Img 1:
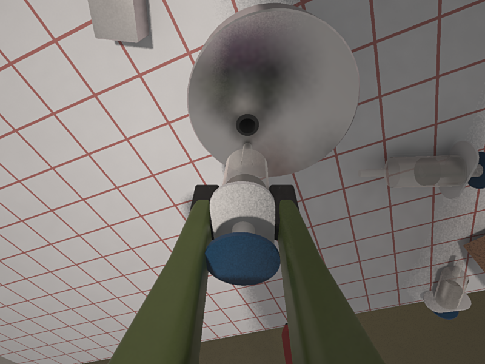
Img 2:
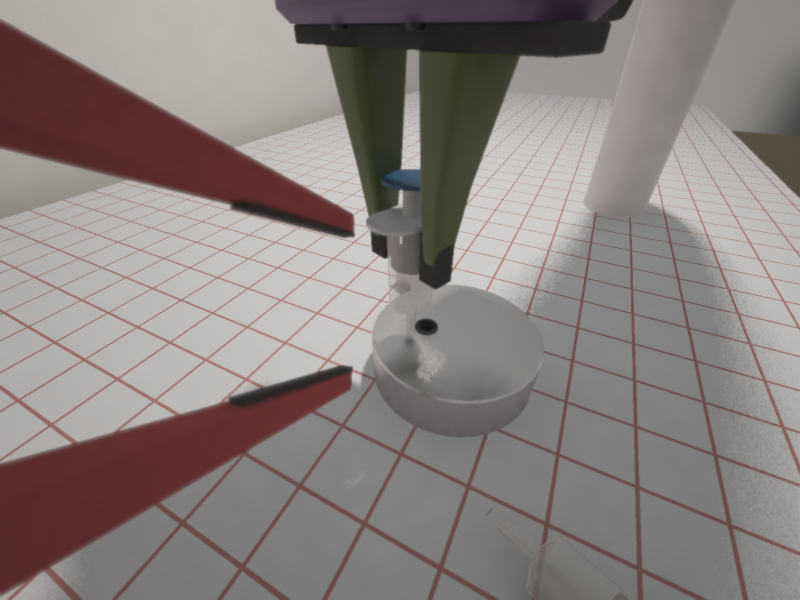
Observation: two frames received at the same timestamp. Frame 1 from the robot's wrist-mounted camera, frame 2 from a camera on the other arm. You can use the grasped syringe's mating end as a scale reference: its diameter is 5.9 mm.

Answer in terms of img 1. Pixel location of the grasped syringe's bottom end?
x=247, y=146

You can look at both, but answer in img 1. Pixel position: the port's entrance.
x=247, y=125

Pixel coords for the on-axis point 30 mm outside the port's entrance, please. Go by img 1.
x=248, y=155

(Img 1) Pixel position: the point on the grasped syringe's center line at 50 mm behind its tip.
x=244, y=202

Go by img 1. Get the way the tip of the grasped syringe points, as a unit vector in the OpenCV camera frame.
[0.04, -0.57, 0.82]

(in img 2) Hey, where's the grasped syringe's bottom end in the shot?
x=409, y=336

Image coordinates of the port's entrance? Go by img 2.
x=426, y=325

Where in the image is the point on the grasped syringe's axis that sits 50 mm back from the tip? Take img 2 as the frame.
x=411, y=248

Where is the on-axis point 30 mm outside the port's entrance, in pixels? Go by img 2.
x=429, y=279

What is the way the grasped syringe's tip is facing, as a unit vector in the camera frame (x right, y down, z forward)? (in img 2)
[0.00, 0.82, 0.57]

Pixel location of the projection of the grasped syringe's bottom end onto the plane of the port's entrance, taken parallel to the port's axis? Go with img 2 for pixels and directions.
x=409, y=336

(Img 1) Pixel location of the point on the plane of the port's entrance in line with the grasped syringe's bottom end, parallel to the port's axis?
x=247, y=146

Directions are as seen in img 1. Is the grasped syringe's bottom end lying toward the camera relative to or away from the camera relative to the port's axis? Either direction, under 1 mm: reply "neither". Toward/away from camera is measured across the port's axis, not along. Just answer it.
away

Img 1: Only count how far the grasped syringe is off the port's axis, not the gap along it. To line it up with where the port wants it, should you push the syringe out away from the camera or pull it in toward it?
Pull in

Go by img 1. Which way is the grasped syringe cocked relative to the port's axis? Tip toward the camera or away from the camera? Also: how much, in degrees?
away, 2 degrees

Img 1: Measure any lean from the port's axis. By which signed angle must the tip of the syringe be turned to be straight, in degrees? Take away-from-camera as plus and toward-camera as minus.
-2°

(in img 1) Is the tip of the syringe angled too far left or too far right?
Too far right

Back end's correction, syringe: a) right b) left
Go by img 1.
a

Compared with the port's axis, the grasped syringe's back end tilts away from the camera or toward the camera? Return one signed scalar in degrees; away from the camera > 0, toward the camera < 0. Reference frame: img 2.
3

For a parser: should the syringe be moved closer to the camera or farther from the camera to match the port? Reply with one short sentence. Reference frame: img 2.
It should be moved farther from the camera.

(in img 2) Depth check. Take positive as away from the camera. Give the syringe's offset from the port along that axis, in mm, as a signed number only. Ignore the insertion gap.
-9
